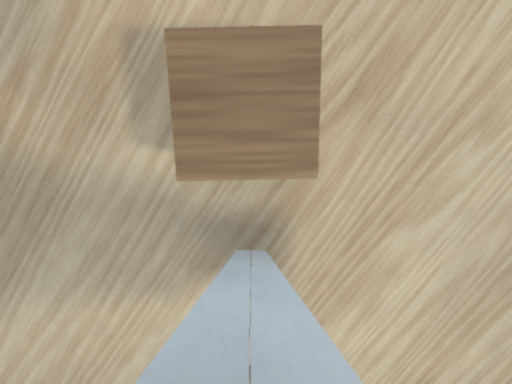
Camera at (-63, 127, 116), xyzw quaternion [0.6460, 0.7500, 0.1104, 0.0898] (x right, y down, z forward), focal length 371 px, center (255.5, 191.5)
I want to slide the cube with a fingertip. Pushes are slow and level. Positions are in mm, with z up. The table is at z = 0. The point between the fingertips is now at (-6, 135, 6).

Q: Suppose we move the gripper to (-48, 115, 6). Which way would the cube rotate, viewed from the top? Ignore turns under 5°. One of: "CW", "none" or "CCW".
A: CW

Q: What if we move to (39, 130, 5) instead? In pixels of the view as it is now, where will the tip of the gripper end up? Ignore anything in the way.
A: (220, 372)
